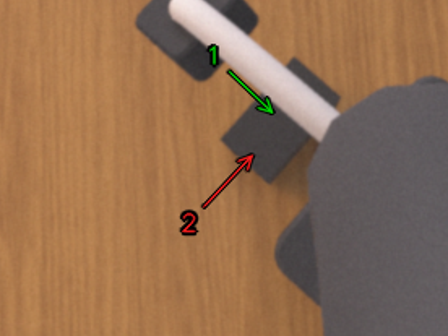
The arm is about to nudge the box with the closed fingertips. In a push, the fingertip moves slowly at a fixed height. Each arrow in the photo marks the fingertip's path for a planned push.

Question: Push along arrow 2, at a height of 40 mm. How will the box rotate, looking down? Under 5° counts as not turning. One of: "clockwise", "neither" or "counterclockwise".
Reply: neither
